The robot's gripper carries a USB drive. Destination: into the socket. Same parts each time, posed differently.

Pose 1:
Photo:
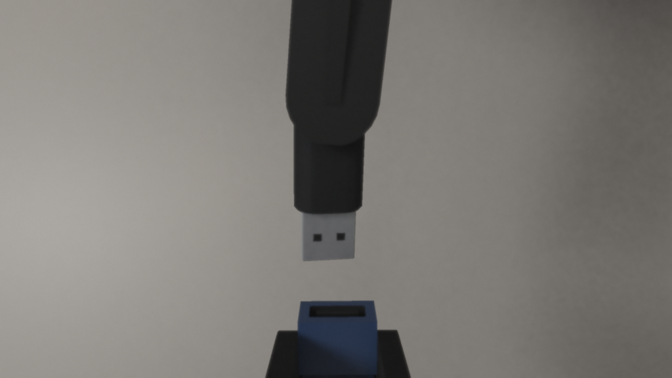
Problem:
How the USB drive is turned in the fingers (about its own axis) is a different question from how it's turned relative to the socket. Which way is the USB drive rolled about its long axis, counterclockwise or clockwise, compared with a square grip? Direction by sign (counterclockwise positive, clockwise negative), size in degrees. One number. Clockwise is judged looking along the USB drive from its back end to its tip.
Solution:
+10

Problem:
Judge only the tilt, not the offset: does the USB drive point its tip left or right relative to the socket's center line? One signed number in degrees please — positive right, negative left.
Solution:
-2

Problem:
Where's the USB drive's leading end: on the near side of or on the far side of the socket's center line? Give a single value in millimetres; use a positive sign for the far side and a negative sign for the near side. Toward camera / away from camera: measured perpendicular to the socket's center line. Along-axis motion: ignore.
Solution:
+6.0

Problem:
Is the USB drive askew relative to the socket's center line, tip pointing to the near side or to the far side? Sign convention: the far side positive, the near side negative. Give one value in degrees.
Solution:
+1

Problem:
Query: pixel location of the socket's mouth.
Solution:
(337, 311)

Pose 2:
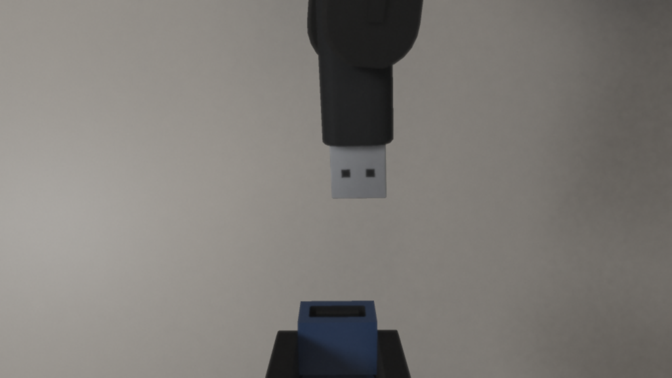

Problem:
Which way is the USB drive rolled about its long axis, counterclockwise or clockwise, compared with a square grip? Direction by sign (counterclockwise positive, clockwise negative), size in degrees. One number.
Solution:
-19

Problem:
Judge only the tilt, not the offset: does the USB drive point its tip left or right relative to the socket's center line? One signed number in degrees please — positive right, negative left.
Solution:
+2

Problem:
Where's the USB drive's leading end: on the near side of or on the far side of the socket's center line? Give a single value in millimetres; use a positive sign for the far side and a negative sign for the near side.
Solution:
+5.7

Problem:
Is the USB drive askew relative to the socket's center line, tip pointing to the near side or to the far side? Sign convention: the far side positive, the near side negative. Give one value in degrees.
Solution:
0

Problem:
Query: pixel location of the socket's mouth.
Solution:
(337, 311)

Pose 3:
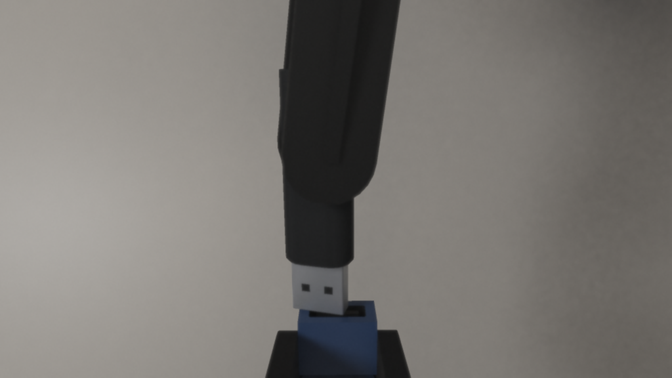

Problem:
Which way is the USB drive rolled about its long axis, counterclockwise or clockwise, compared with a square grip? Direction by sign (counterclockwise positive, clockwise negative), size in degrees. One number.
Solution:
-26

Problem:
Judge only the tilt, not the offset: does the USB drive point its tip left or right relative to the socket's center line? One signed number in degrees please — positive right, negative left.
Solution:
0

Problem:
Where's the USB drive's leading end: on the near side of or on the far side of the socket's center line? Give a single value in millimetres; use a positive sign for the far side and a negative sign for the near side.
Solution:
+1.6

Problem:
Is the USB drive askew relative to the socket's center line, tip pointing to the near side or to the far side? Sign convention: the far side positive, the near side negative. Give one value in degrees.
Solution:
0

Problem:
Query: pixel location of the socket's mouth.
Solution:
(337, 311)

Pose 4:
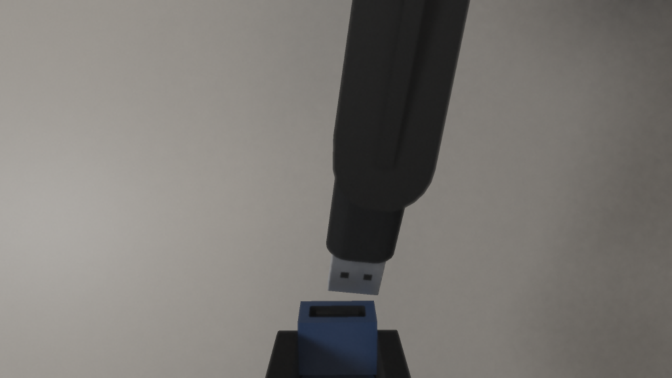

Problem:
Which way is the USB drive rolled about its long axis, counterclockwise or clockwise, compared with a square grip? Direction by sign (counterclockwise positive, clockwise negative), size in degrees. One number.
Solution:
+1

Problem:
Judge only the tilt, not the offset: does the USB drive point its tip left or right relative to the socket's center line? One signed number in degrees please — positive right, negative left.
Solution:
-7

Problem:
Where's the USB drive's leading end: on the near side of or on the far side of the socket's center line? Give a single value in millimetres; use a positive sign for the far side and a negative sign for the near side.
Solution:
+6.9

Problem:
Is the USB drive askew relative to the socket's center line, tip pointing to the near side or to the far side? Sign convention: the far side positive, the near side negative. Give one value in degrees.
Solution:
+19

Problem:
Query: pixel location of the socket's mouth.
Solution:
(337, 311)

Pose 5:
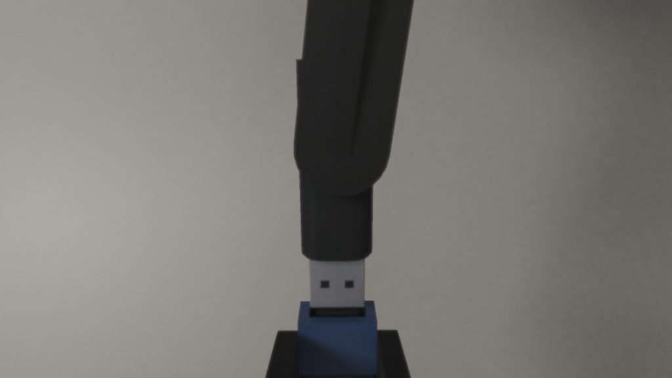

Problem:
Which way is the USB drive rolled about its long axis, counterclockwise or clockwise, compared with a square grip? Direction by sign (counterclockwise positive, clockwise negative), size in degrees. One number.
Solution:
0

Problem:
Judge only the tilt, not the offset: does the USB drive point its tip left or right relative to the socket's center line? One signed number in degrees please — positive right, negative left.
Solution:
0

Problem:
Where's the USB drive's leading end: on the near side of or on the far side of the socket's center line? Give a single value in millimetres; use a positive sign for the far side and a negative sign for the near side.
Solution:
0.0

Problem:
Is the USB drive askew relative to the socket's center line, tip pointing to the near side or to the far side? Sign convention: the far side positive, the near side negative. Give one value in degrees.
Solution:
0

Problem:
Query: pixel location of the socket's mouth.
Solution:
(337, 311)
